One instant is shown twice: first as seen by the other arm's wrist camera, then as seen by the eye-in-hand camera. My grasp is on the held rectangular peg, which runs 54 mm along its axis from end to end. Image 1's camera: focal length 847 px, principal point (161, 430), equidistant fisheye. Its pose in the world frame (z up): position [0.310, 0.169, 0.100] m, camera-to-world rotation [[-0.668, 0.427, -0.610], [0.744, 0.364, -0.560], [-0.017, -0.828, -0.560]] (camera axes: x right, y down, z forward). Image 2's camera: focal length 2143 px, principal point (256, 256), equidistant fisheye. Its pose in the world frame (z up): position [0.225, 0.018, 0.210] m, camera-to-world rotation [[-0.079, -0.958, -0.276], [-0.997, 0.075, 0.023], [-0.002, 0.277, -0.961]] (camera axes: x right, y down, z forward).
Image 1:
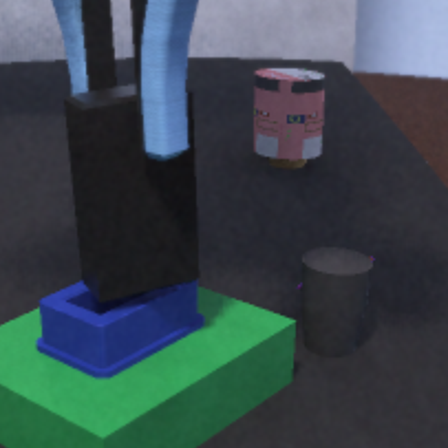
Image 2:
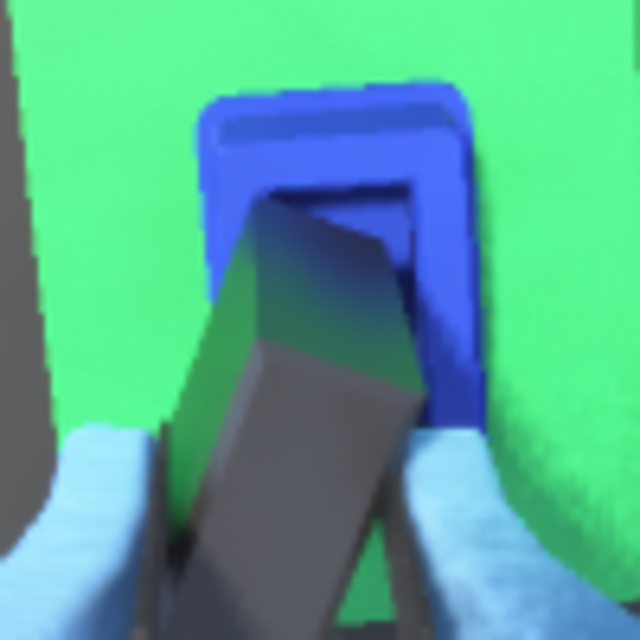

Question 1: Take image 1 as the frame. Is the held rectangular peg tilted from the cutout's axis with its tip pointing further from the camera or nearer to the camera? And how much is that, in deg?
1 deg further

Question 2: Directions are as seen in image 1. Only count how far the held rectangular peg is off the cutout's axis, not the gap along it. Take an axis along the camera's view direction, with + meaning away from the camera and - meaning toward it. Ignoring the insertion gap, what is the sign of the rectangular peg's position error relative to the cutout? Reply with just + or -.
-

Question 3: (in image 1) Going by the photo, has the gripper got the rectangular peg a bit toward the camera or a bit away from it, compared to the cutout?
A bit toward the camera, 5.8 mm.

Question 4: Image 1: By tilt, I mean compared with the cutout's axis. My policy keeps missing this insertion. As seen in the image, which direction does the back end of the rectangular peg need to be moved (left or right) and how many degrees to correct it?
Right, 2 degrees

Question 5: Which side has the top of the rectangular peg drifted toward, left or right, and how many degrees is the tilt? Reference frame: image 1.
Left, 2°

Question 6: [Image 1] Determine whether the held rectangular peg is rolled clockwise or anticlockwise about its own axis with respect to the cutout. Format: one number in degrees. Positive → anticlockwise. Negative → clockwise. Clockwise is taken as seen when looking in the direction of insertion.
-24

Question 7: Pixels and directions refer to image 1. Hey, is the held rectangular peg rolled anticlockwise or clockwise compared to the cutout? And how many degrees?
24 deg clockwise

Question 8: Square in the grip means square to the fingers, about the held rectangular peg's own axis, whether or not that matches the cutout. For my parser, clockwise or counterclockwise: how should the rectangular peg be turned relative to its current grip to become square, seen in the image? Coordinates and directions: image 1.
counterclockwise

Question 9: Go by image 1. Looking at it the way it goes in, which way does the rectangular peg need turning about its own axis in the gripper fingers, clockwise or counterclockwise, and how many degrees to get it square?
20° counterclockwise

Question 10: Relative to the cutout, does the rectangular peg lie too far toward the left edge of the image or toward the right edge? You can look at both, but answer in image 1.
It lies too far toward the right edge.

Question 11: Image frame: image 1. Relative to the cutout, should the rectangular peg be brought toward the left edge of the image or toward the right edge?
It should be brought toward the left edge.

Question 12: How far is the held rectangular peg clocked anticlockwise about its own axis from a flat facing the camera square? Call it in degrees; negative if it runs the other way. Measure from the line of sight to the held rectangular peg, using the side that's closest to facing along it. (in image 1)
+21
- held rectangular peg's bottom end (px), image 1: (140, 283)
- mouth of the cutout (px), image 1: (119, 288)
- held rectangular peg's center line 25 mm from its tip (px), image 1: (134, 198)
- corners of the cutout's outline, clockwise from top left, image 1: (63, 298), (137, 266), (173, 278), (100, 313)
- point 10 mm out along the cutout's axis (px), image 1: (118, 255)
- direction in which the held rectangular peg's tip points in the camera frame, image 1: [0.05, 0.81, 0.58]
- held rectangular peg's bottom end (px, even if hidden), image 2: (269, 346)
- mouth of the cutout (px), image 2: (349, 328)
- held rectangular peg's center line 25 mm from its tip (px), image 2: (272, 422)
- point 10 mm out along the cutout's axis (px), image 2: (354, 360)
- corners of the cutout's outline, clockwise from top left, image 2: (268, 195), (411, 184), (428, 457), (290, 467)
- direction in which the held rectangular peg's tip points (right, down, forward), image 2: [0.00, -0.24, 0.97]
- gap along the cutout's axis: 3.7 mm
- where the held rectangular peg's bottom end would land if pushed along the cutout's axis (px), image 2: (269, 334)
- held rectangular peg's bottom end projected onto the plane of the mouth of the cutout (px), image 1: (141, 296)

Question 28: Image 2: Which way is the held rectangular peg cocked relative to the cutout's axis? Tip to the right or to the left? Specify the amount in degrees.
0 deg
